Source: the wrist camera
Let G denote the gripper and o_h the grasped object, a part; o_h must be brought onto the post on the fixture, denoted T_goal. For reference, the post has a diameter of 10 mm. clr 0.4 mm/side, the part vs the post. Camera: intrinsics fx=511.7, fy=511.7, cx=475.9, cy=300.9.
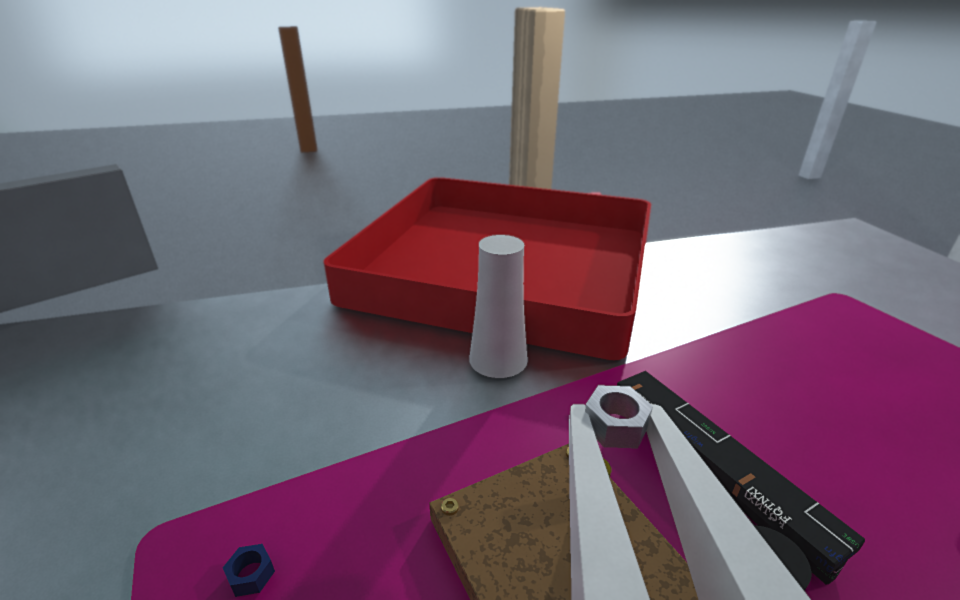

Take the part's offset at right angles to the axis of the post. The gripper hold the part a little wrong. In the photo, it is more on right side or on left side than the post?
Right side
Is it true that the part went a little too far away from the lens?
No
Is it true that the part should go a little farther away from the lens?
Yes
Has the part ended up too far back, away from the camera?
No
